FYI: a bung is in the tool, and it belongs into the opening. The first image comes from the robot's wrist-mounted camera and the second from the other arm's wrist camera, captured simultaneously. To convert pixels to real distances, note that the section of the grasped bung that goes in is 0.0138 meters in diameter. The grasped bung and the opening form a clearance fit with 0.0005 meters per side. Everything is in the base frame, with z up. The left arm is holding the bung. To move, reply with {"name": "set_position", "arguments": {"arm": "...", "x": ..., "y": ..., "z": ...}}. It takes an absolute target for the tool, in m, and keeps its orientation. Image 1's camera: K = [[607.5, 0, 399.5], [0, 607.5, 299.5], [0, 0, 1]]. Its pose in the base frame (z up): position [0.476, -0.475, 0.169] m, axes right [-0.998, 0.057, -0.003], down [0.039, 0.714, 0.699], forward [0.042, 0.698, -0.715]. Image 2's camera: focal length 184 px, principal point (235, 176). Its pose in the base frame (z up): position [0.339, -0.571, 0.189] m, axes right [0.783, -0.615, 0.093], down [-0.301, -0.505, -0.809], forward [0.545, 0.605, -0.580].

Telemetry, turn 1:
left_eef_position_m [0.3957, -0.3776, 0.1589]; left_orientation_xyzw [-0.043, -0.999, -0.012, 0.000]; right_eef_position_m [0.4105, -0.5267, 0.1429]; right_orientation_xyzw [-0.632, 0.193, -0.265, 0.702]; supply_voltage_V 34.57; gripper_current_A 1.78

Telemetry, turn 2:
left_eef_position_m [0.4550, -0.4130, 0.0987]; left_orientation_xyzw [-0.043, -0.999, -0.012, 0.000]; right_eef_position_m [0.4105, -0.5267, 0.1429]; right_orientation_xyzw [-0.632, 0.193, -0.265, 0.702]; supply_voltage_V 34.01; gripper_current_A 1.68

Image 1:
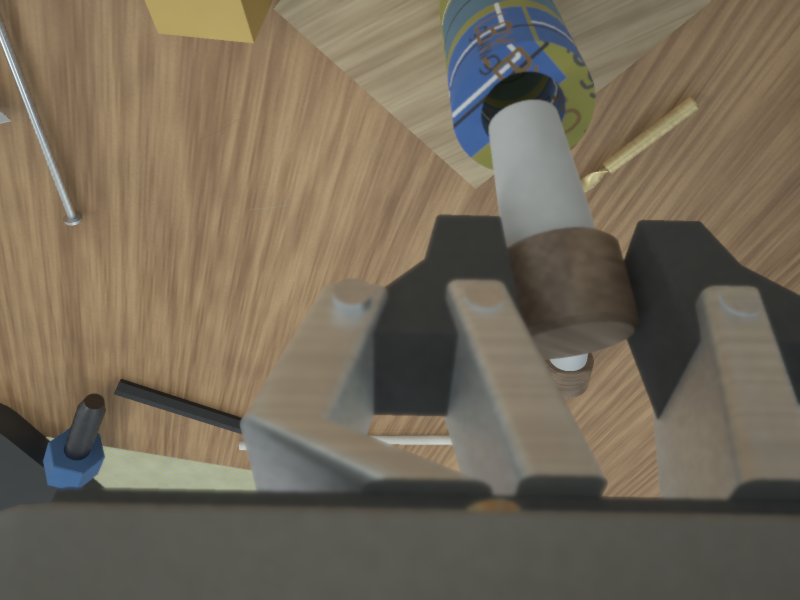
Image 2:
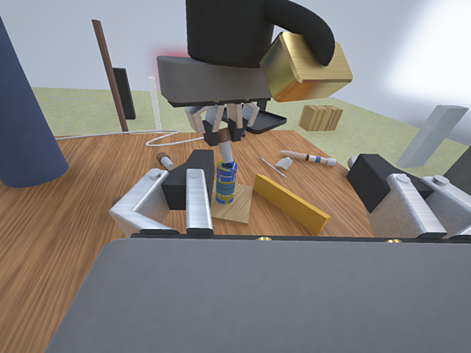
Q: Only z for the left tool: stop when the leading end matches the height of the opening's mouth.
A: {"name": "set_position", "arguments": {"arm": "left", "x": 0.4550, "y": -0.4130, "z": 0.0927}}
